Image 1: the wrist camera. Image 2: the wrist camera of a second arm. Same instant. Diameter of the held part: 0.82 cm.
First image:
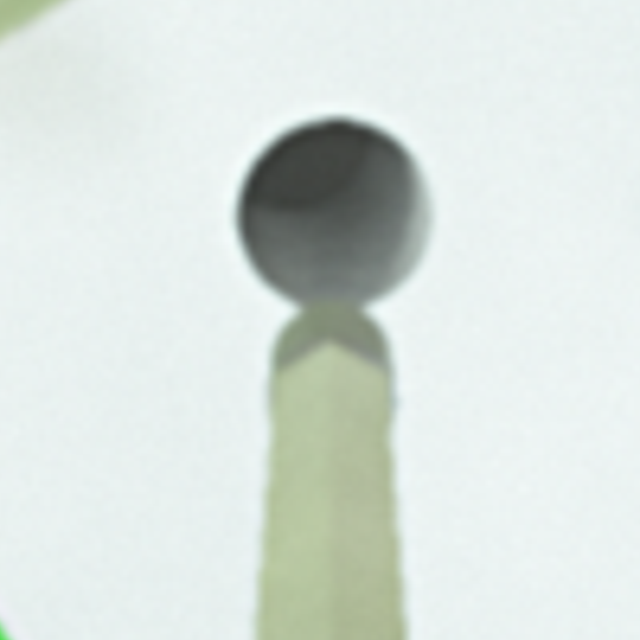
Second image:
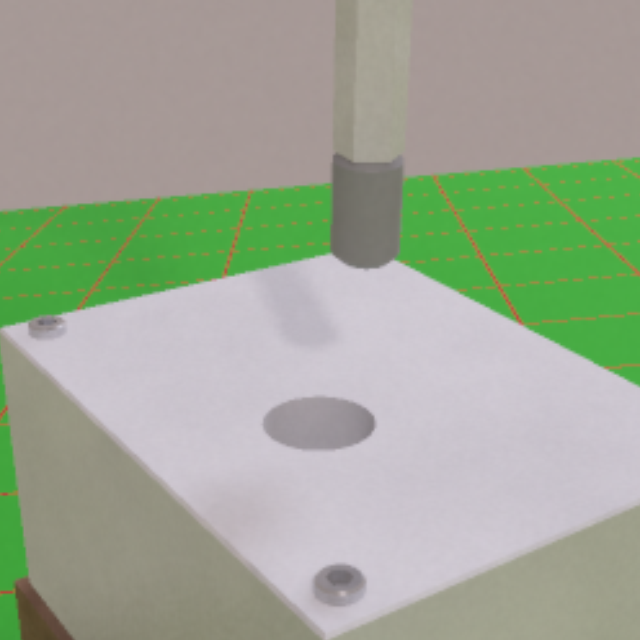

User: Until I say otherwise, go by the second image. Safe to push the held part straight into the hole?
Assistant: Not yet. Tilt the held part's back end 5° away from the camera, pivoting on its leading end. Shift the held part 5.4 mm left. Then slide it straight in.
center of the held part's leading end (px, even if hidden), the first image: [331, 358]
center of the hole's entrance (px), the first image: [334, 215]
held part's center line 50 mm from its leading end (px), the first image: [331, 584]
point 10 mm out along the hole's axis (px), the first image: [347, 240]
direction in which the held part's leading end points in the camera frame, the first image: [0.00, -0.21, 0.98]
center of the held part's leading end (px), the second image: [364, 257]
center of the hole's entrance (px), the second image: [319, 422]
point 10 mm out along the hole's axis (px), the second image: [319, 352]
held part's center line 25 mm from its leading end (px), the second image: [372, 50]
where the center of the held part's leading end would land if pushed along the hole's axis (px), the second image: [361, 430]
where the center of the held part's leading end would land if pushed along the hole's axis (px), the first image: [303, 288]
